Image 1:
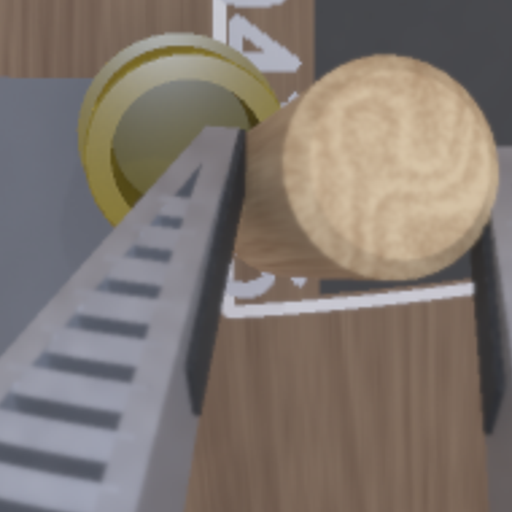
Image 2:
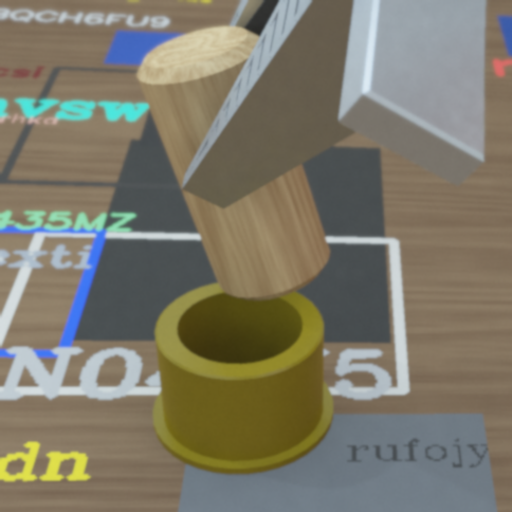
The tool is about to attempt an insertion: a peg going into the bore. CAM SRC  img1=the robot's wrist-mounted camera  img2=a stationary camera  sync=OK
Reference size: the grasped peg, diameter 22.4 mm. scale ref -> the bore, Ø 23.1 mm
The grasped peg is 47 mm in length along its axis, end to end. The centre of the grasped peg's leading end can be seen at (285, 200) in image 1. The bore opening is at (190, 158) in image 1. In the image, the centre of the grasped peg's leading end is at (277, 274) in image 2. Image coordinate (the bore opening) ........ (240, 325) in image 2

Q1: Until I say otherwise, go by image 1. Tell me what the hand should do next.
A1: Tilt the peg's back end 4 degrees left and 16 degrees down in the image, pivoting on its leading end. Move the peg 13 mm left and 6 mm up in the image. Then push it straight in.
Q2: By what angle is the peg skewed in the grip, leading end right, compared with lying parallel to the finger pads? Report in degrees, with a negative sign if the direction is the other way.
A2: -18
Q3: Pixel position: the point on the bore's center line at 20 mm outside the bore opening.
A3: (201, 185)
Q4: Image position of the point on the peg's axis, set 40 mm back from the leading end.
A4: (377, 172)
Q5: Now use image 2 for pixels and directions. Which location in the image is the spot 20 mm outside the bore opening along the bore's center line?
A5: (236, 235)
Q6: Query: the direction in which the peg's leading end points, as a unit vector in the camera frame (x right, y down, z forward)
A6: [0.19, 0.82, 0.54]
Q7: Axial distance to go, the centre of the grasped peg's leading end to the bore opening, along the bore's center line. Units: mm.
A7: 3 mm
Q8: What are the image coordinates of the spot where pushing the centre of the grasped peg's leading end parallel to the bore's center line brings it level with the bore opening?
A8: (277, 285)
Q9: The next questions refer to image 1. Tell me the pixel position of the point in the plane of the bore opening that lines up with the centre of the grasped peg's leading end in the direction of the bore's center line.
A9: (281, 196)
